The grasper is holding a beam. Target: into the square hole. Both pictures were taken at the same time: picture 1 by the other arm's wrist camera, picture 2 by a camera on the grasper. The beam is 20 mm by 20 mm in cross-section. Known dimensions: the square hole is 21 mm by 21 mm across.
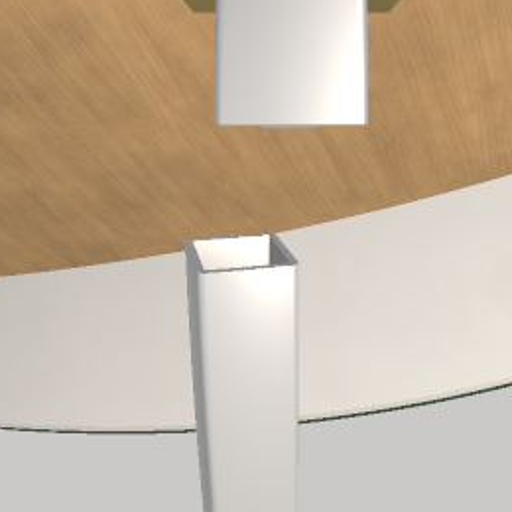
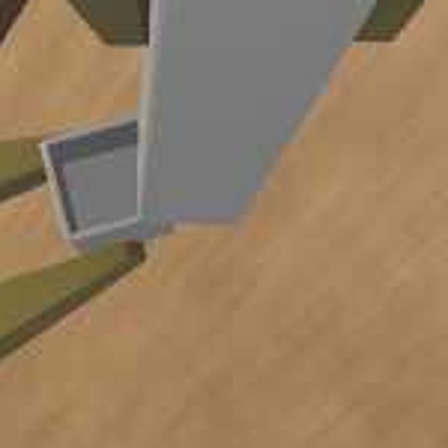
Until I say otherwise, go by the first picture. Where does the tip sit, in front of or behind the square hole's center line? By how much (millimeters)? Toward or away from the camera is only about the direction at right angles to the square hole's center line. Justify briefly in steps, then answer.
The first picture: tip at (239, 251), square hole at (291, 122)
The second picture: tip at (190, 173), square hole at (103, 176)
Let g be the gap along the axis, d the offset away from the first picture's camera, and s the offset to the right in the first picture
s ≈ -9.8 mm
In the first picture it looks 26.7 mm out along the axis: 1.0 g - 0.05 d = 26.7
In the second picture it looks 14.5 mm across the axis (right is positive): 0.95 d + 0.31 s = 14.5
Solving: g = 27.6 mm, d = 18.5 mm
Answer: behind, 18.5 mm

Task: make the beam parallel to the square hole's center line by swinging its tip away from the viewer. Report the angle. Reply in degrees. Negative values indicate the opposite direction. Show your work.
Tip at (239, 251)
50 mm back along its center line: (244, 443)
If it were straight, that would be at (243, 457)
The difference has a component of 12.2 px away from the viewer
At about 2.21 px/mm, that's 12.2 / 2.21 = 5.5 mm
Its back end leans asin(5.5 / 50) = 6° that way, so its tip points toward the viewer
Answer: 6

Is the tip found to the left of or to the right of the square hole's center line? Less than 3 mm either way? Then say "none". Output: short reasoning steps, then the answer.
Tip at (239, 251), square hole at (291, 122)
Gap along the axis ≈ 27.7 mm
Pushed straight in, it lands at (238, 117)
Its miss has a component of 52.8 px to the left
Scale that way ≈ 5.38 px/mm
Offset = 52.8 / 5.38 = 9.8 mm
Answer: left

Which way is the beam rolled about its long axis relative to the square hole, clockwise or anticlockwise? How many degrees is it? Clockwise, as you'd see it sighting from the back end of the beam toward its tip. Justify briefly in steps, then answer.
Across its tip, its midline runs from (190, 255) to (286, 247)
Matched to the square hole, that would run from (190, 250) to (288, 252)
So it's rolled about 16° clockwise
Answer: clockwise, 16 degrees

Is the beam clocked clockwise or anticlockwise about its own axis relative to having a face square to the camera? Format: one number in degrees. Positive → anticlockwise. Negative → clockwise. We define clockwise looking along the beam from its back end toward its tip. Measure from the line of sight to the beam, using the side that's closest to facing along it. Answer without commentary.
-11
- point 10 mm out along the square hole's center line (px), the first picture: (291, 180)
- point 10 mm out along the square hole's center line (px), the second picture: (97, 166)
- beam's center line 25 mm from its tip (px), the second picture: (200, 137)
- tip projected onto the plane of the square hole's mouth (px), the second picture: (194, 199)

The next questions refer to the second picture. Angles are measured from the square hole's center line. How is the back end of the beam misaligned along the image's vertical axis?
Tilted up
